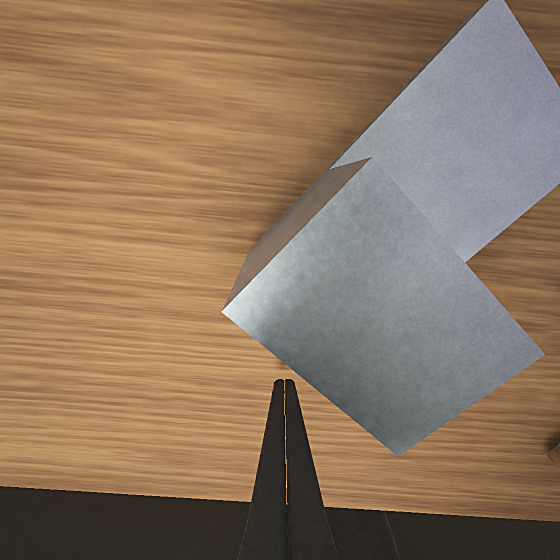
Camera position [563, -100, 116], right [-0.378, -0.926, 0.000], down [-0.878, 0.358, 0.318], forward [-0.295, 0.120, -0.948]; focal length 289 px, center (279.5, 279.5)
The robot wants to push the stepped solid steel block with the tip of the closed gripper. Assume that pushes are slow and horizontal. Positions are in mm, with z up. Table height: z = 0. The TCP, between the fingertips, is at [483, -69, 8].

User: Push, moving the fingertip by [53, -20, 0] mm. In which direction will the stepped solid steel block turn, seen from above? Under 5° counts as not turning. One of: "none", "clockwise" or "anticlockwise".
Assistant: clockwise

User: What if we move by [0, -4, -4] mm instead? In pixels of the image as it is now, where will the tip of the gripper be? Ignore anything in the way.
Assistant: [291, 374]

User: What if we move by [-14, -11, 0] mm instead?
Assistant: [317, 397]

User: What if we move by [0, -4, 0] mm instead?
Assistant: [291, 379]
